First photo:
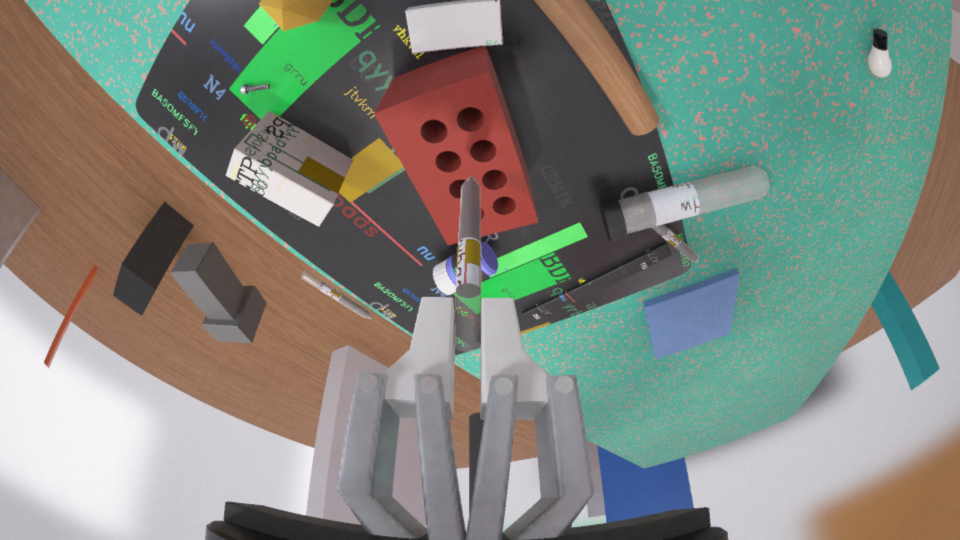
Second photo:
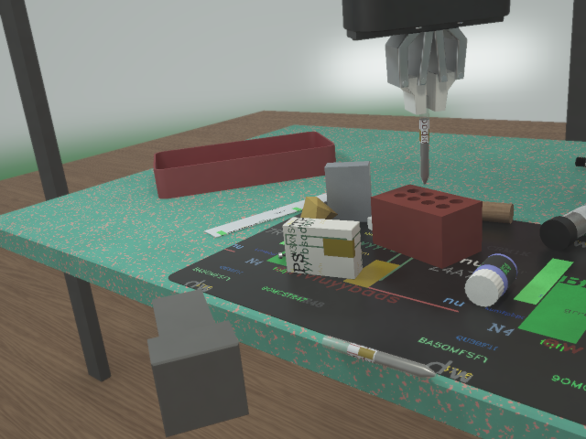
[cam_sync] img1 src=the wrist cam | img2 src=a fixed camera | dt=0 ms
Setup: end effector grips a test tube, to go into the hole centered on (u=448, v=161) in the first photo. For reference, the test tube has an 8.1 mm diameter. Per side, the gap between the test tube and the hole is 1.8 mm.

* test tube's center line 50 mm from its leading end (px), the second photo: (424, 128)
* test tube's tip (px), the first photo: (471, 177)
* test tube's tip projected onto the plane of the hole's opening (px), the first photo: (471, 163)
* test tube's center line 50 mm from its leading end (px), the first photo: (468, 271)
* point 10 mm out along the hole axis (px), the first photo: (446, 174)
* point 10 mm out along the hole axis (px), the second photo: (413, 187)
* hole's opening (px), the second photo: (413, 198)
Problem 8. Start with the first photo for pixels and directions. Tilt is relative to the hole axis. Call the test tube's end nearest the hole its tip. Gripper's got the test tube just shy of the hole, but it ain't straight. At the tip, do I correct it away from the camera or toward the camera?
Away
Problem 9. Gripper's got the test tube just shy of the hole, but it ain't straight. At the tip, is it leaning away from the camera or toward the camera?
Toward
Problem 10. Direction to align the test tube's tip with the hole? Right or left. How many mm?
left, 10.4 mm
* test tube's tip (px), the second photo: (424, 184)
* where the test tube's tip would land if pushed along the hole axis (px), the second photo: (425, 197)
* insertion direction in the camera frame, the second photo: [0.09, 0.94, 0.33]
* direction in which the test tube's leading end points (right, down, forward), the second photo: [0.09, 0.92, 0.38]
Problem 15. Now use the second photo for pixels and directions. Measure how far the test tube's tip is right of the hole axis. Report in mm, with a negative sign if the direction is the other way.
9.7
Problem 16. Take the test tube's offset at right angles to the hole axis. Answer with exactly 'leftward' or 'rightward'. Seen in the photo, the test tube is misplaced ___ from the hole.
rightward
